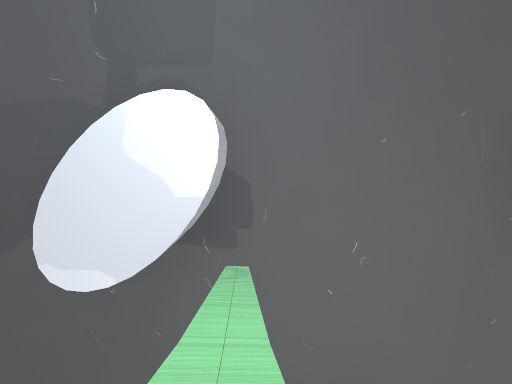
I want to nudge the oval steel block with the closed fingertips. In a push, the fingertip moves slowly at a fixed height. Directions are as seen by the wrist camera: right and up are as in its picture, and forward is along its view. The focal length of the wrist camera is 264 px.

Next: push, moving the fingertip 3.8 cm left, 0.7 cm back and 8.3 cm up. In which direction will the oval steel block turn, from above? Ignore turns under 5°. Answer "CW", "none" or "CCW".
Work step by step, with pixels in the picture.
The push goes from (237, 271) to (158, 104).
In the picture, it goes mostly up.
The center of mass is at (139, 191). Projected to the push's height, it's at (134, 192).
The push's line passes right of the center of mass.
Pushing up, right of the center of mass, turns it counterclockwise.
Answer: CCW

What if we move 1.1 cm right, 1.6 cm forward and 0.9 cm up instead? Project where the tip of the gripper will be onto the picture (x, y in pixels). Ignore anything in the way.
(258, 247)

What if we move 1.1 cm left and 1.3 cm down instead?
(215, 296)

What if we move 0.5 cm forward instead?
(238, 268)
